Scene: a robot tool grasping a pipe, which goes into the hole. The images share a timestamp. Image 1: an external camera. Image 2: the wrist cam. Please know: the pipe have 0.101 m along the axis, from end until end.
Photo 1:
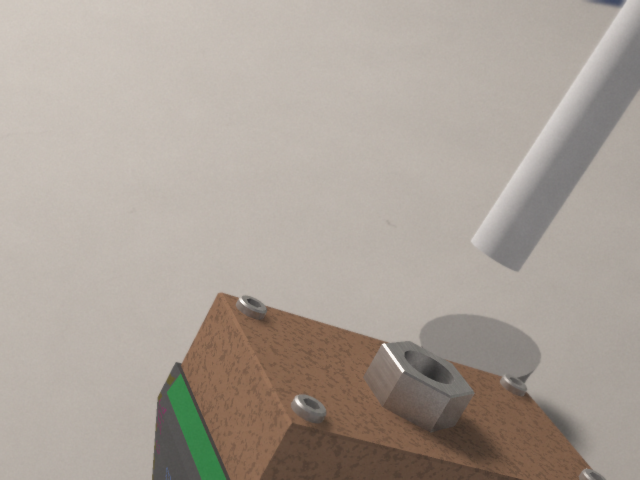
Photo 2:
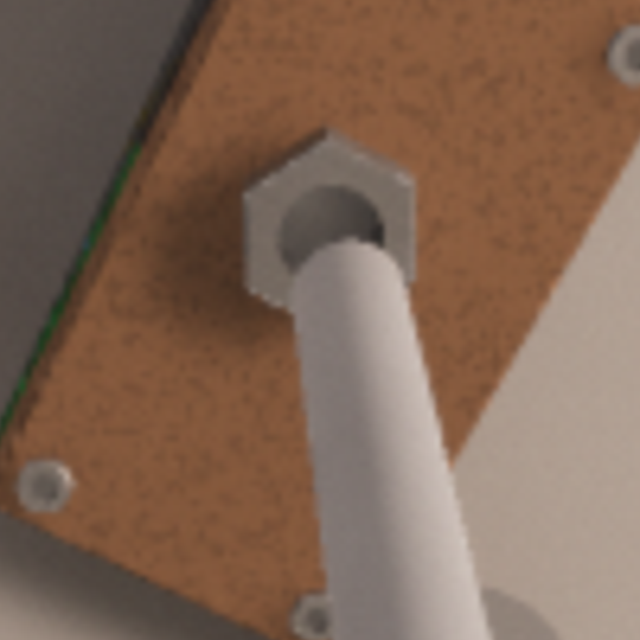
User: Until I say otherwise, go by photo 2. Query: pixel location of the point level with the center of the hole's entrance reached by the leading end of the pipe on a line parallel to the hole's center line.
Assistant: (331, 239)

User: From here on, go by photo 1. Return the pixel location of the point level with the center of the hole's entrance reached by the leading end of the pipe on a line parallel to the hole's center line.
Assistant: (429, 367)

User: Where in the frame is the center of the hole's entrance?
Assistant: (429, 367)

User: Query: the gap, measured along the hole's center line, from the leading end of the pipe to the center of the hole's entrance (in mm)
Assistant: 26.5

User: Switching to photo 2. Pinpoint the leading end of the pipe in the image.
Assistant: (348, 296)

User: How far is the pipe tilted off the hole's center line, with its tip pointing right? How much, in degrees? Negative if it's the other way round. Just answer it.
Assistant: 0.3

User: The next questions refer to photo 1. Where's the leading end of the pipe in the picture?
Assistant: (495, 255)

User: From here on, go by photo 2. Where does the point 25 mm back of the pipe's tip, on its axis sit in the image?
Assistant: (364, 388)

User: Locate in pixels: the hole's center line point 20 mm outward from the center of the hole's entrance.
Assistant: (343, 280)

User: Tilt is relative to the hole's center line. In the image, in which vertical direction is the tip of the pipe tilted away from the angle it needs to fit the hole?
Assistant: Up

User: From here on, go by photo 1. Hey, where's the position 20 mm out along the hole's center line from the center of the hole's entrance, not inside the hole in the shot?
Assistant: (478, 283)

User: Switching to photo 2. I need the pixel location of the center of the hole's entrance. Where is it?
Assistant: (331, 238)

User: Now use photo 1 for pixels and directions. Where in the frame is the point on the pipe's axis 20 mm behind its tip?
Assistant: (552, 168)
